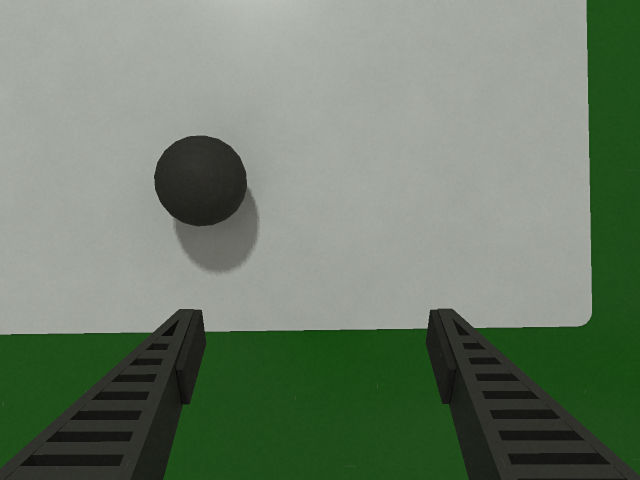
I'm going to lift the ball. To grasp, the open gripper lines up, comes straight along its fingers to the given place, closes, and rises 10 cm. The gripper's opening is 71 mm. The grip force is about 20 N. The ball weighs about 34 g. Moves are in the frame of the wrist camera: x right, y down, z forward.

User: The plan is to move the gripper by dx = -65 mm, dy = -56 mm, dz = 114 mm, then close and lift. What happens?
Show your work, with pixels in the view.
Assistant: Open fingertips: [129, 187] and [262, 187]
Their height above the table: 21 mm
Way in: clear.
The fingers overlap it by 25 mm from their tips.
Width at the pads: 47 mm
Once gripped, the pads press on it head-on.
Weight: about 34 g
Center of mass: [201, 181]
The pads can hold that.
Answer: It's held firmly, and lifts cleanly.
